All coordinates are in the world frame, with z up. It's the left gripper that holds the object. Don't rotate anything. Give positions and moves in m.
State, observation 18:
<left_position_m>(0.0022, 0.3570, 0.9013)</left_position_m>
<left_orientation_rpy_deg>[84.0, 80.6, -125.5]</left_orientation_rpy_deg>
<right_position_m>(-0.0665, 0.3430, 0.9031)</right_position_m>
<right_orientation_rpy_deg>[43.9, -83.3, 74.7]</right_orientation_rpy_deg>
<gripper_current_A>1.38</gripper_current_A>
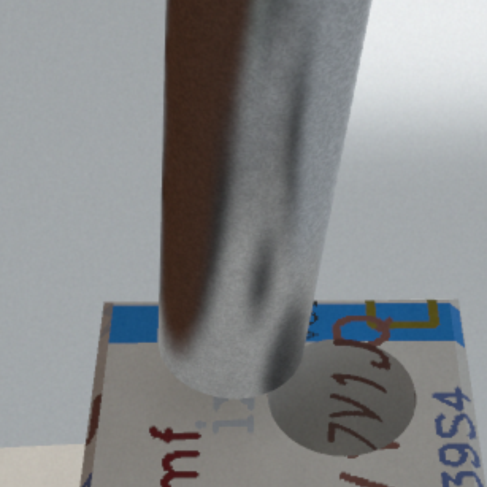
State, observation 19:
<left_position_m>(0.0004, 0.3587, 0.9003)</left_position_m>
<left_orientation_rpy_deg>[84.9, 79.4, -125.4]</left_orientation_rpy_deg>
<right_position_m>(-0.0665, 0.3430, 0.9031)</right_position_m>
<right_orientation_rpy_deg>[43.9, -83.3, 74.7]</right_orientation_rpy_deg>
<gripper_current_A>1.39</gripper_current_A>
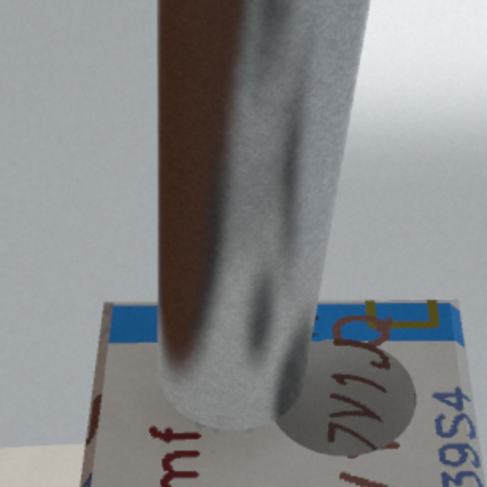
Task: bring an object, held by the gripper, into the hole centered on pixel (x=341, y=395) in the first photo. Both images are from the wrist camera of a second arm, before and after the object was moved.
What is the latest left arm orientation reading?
[84.9, 79.4, -125.4]
